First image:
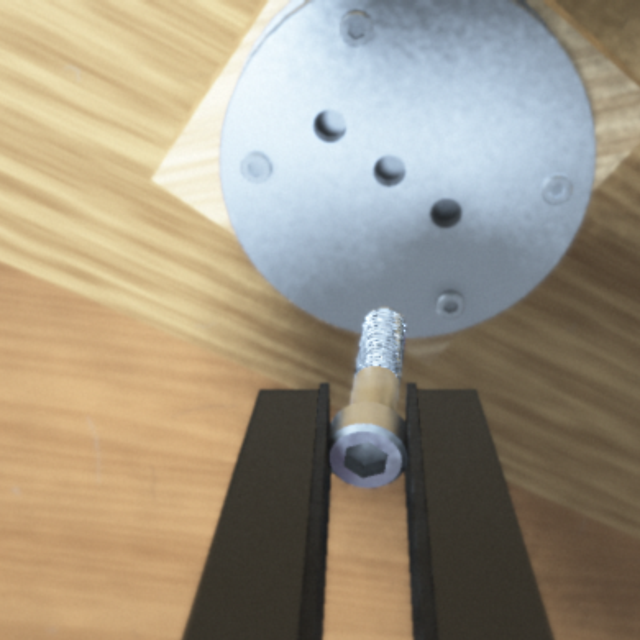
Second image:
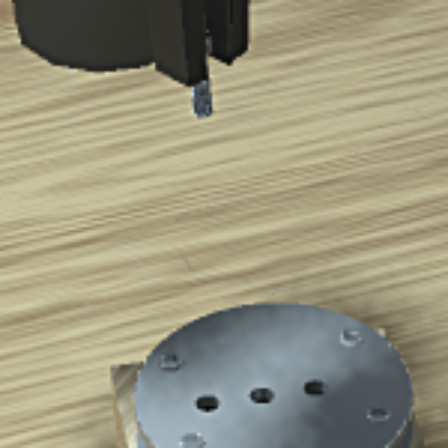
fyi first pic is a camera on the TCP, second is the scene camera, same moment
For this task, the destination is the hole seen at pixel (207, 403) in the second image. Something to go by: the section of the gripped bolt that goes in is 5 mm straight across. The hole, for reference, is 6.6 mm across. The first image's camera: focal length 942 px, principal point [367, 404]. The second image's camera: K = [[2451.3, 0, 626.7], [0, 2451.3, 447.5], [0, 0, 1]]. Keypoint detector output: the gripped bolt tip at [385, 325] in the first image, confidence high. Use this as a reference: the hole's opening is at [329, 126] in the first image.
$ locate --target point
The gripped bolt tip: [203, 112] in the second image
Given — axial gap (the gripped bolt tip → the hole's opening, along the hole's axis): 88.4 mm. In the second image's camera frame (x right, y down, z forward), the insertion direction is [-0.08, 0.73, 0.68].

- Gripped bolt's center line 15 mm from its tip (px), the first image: [374, 402]
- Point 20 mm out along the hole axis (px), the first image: [326, 162]
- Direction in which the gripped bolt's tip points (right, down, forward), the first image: [0.09, -0.58, 0.81]
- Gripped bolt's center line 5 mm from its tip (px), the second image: [201, 96]
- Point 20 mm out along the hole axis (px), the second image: [204, 347]
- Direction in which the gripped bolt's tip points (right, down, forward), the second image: [-0.05, 0.66, 0.75]
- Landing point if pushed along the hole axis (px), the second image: [216, 377]
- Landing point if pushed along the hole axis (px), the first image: [378, 98]

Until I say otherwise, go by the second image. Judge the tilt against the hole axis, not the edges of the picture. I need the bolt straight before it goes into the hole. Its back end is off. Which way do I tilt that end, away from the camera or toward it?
Away from the camera.

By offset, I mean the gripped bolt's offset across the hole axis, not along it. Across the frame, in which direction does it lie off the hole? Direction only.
right

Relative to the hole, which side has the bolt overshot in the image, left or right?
Right

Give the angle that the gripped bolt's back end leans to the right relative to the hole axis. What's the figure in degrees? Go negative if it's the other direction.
-2

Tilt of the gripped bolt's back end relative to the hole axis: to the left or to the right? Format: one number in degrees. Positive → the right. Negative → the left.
-2

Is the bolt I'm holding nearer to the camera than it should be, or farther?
It's farther than it should be.
